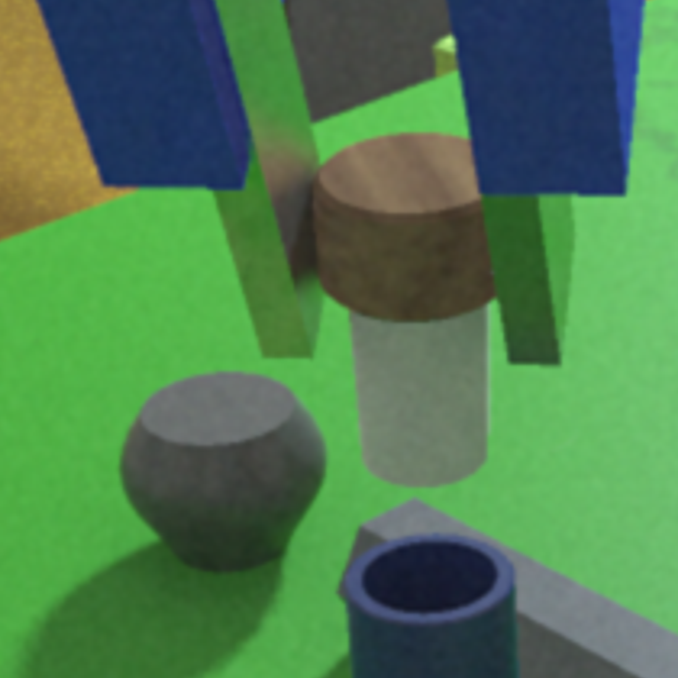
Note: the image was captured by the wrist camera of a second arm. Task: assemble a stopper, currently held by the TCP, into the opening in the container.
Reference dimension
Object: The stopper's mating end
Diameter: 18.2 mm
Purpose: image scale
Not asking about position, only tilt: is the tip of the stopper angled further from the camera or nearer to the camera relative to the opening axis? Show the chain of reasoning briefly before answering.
Tip at x=425, y=453
30 mm back along its center line: x=416, y=257
If it were straight, that would be at x=412, y=252
The difference has a component of 5.1 px nearer to the camera
At about 3.23 px/mm, that's 5.1 / 3.23 = 1.6 mm
Its tail end leans asin(1.6 / 30) = 3° that way, so its tip points further from the camera
Answer: further

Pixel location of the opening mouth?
x=429, y=576

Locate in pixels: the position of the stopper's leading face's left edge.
x=362, y=456

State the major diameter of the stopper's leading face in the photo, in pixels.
126

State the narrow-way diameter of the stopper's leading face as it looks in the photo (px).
67

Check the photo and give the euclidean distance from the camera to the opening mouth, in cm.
34.5 cm

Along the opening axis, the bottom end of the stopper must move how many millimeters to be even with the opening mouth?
18.0 mm

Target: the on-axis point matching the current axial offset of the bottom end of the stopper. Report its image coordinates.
x=422, y=462

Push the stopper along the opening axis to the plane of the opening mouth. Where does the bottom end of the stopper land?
x=432, y=566

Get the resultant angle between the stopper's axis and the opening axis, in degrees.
3
